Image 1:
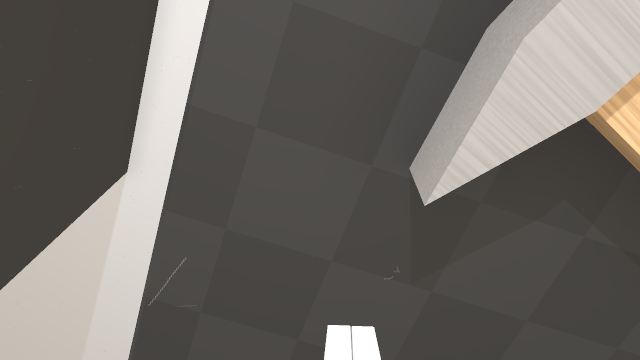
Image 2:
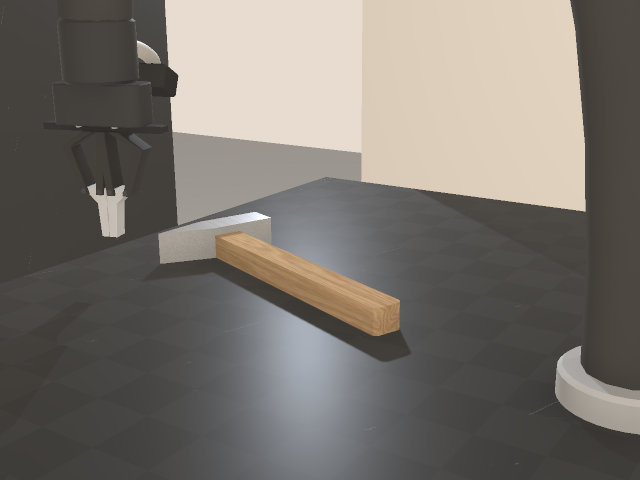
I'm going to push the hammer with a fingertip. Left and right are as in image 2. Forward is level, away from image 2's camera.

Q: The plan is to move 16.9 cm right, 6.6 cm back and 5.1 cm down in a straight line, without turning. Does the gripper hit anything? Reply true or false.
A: true
